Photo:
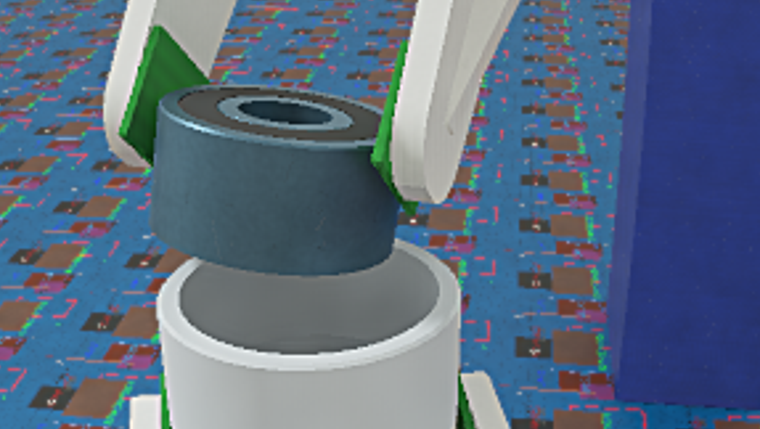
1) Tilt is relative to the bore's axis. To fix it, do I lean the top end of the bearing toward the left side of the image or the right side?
Left side

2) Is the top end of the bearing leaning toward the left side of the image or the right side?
Right side

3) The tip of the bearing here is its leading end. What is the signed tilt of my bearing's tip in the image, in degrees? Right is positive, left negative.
-10°

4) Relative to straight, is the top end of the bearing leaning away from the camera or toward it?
It leans 5 degrees away from the camera.

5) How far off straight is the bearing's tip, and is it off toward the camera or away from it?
5°, toward the camera

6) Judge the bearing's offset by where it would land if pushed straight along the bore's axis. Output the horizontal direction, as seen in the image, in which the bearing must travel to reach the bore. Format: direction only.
right

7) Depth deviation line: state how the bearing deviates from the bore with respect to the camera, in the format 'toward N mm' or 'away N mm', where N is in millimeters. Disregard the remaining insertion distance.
away 8 mm
